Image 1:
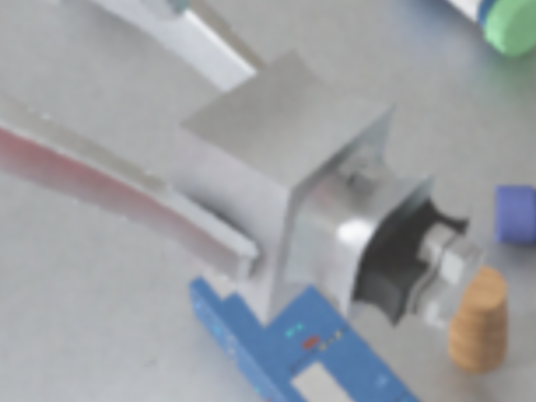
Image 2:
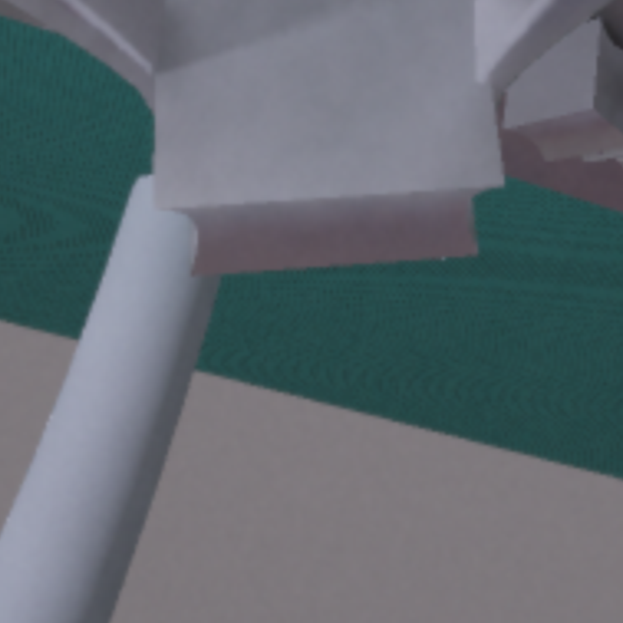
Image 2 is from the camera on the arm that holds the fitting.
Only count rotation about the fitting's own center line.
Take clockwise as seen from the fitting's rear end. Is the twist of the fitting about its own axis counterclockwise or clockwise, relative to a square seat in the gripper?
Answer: counterclockwise
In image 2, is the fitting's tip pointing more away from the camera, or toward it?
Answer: away
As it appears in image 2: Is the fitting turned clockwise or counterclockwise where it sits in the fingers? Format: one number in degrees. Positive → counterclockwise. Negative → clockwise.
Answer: +6
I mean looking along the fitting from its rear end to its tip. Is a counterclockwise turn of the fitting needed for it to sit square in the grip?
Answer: no
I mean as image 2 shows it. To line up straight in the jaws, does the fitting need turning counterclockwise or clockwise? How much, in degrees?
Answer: 6 deg clockwise
